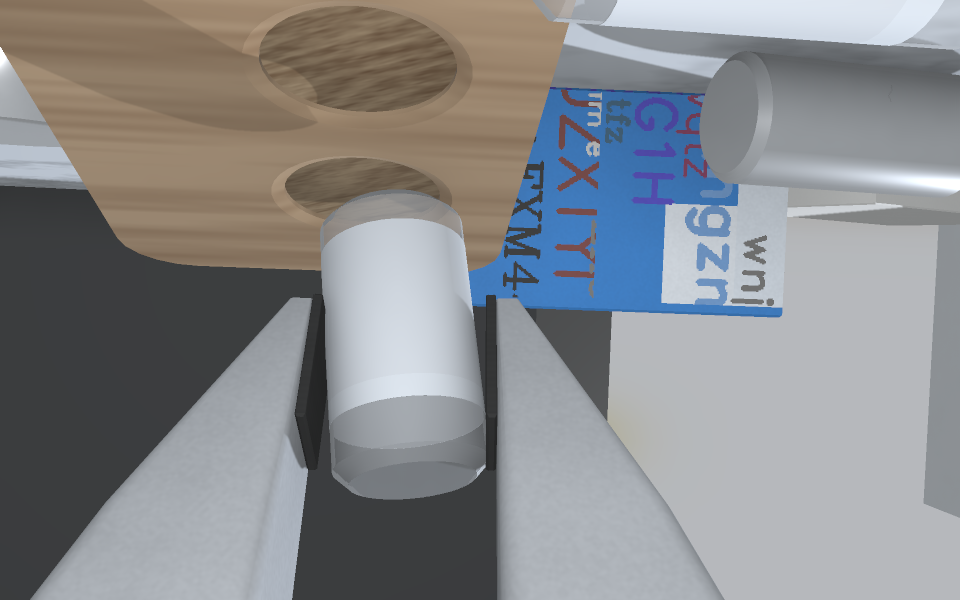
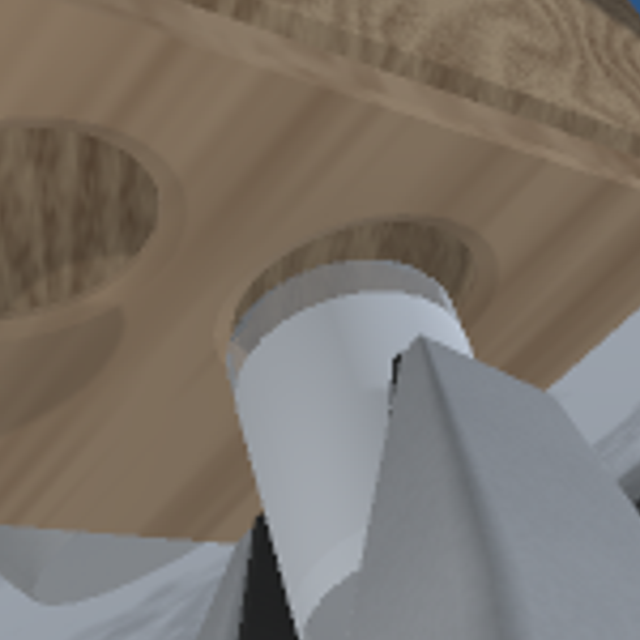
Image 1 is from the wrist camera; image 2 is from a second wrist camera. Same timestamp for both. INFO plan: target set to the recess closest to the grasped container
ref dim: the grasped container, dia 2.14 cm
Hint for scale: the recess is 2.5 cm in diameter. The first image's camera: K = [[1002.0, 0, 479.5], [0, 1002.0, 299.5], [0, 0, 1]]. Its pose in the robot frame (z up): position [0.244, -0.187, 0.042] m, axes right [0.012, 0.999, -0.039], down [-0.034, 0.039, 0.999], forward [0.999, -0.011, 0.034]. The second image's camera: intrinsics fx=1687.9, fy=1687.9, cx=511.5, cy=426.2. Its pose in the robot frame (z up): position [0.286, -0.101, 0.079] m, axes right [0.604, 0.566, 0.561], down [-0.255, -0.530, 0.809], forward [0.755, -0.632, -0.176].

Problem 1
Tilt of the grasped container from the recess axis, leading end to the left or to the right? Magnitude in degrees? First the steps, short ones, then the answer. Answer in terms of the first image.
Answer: Leading end at (390, 220)
30 mm back along its center line: (406, 406)
If it were straight, that would be at (383, 414)
The difference has a component of 22.1 px to the right
At about 7.17 px/mm, that's 22.1 / 7.17 = 3.1 mm
Its tail end leans asin(3.1 / 30) = 6° that way, so its leading end points to the left
=> Left, 6 degrees
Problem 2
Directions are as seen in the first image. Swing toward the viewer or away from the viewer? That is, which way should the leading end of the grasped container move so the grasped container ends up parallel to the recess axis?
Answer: Toward
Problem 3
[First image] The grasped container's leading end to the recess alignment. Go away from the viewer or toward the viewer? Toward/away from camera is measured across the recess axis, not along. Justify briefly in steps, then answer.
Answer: The first image: leading end at (390, 220), recess at (362, 198)
The second image: leading end at (337, 329), recess at (358, 309)
Let g be the gap along the axis, d the offset away from the first image's camera, and s the offset to the right in the first image
s ≈ 4.5 mm
In the first image it looks 3.0 mm out along the axis: 0.9 g + 0.43 d - 0.01 s = 3.0
In the second image it looks -2.4 mm across the axis (right is positive): 0.67 d + 0.75 s = -2.4
Solving: g = 7.5 mm, d = -8.6 mm
=> Away
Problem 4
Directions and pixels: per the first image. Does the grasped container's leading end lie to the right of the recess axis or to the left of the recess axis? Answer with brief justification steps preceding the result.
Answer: Leading end at (390, 220), recess at (362, 198)
Gap along the axis ≈ 7.5 mm
Pushed straight in, it lands at (392, 175)
Its miss has a component of 28.7 px to the right
Scale that way ≈ 6.37 px/mm
Offset = 28.7 / 6.37 = 4.5 mm
=> Right
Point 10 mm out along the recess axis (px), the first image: (359, 255)
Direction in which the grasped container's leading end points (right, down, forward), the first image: [-0.11, -0.89, 0.43]
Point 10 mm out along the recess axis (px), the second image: (387, 392)
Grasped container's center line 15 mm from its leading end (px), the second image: (378, 452)
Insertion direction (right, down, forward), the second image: [-0.32, -0.83, 0.47]
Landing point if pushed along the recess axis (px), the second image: (316, 265)
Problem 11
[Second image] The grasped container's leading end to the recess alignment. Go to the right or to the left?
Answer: Right
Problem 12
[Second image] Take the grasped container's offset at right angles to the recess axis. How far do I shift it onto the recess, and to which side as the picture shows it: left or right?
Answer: 2.5 mm to the right
